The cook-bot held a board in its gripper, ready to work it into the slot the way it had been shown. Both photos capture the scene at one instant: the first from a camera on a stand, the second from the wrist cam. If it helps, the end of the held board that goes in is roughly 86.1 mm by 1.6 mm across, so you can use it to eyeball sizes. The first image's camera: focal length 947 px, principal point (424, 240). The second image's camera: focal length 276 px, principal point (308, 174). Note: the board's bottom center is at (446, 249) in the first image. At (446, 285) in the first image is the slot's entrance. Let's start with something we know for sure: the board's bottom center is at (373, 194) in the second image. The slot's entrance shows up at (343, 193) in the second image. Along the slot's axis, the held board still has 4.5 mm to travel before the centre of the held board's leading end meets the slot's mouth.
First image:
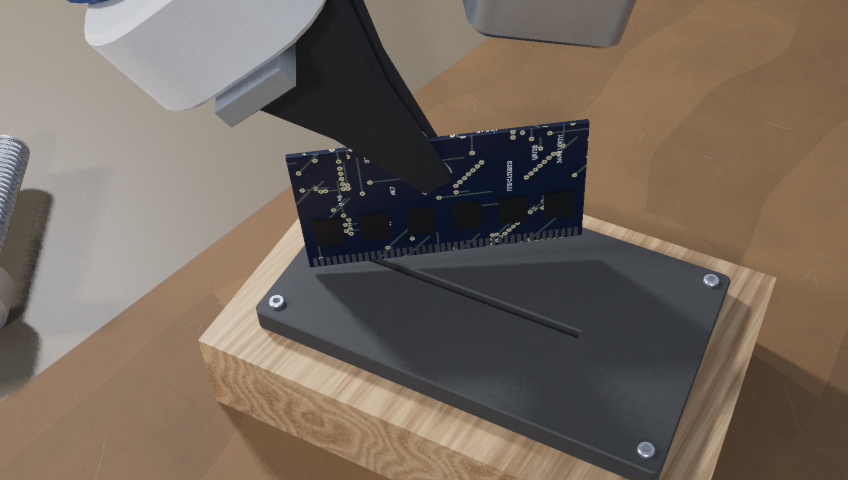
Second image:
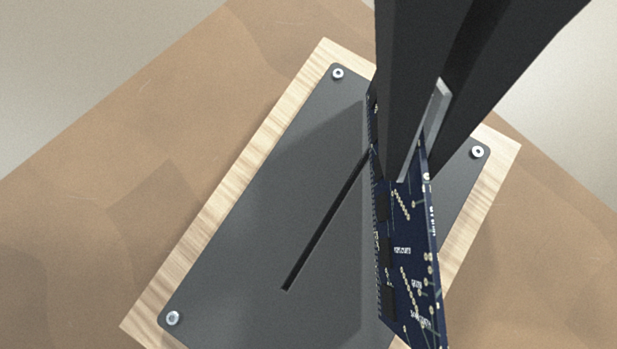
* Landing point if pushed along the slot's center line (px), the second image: (370, 196)
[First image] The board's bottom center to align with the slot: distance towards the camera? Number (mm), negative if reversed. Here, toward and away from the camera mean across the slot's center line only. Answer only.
+10.8
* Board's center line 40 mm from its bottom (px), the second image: (414, 164)
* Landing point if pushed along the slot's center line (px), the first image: (445, 259)
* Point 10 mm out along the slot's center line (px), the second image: (347, 190)
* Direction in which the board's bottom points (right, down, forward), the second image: [-0.02, 0.25, 0.97]
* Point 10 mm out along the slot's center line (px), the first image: (447, 263)
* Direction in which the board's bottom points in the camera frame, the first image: [0.07, 0.70, 0.71]
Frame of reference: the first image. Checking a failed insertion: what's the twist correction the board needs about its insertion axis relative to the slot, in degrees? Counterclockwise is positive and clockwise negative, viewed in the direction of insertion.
-32.4°
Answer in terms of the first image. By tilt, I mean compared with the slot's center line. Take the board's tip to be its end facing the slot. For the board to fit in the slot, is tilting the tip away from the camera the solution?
Yes
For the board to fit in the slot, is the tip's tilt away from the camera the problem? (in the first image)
No
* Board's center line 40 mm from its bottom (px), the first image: (438, 152)
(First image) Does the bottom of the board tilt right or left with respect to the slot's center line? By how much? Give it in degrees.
Right, 3.2 degrees
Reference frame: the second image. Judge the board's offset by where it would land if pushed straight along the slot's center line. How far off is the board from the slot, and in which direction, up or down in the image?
1.0 mm down
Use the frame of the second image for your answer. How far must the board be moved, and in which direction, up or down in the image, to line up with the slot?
1.0 mm up
